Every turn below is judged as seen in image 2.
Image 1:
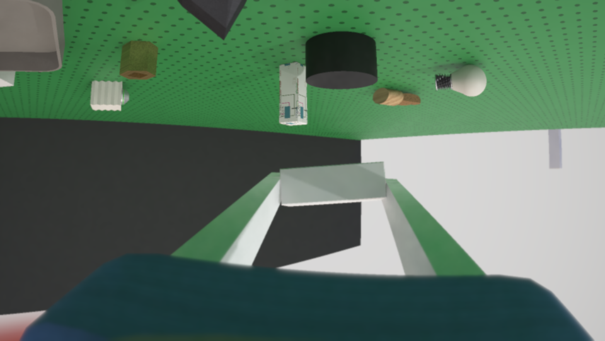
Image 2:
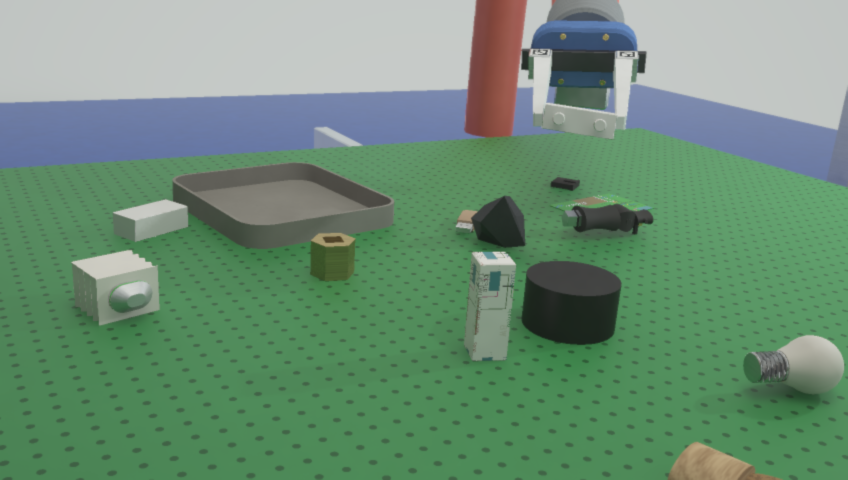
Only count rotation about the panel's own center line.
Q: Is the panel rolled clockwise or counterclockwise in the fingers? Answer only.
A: Clockwise
